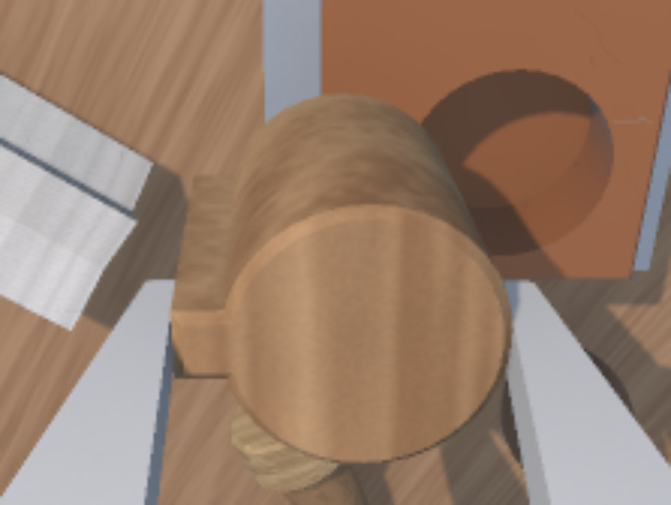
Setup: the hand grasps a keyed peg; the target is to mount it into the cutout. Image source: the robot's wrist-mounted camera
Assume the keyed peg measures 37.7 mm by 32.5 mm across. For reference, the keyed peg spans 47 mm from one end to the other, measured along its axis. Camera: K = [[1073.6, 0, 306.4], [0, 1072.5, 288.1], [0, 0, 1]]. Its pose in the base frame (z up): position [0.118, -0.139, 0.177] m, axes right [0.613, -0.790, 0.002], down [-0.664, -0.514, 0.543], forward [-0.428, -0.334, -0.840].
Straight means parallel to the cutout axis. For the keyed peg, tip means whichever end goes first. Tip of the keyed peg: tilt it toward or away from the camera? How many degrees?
Toward, 7°

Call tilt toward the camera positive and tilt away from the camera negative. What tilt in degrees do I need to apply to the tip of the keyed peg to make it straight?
+7°

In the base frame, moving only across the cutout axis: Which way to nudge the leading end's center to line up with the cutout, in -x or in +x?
+x

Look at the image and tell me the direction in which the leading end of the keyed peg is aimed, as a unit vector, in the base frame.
[-0.13, -0.05, -0.99]

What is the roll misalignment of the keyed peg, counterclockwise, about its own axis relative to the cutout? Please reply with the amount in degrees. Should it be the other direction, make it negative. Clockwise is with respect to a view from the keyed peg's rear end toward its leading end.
0

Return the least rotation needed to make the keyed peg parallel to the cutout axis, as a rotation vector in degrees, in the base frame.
[3, -7, 0]

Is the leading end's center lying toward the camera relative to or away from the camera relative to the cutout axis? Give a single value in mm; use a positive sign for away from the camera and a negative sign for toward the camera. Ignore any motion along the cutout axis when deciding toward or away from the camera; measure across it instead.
-7.5

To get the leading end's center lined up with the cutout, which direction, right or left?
Right

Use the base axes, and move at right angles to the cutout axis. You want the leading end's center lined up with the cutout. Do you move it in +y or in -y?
-y
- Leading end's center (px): (339, 198)
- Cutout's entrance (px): (509, 167)
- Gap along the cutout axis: 12.1 mm
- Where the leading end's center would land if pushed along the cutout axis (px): (337, 162)
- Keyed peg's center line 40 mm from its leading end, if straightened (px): (349, 358)
